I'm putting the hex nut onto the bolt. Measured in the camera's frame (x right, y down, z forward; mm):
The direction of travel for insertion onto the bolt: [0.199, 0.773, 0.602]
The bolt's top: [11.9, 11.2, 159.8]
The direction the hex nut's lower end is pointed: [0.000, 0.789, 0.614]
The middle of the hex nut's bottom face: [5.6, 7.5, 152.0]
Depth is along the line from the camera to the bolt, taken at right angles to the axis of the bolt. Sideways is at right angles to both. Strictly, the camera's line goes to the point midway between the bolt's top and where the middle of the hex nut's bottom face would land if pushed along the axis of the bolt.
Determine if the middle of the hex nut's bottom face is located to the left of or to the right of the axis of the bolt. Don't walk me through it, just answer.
left
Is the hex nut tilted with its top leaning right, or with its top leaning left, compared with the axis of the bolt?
right
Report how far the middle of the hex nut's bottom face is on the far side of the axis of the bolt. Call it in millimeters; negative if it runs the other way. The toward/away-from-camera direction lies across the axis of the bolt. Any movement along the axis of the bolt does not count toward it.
-3
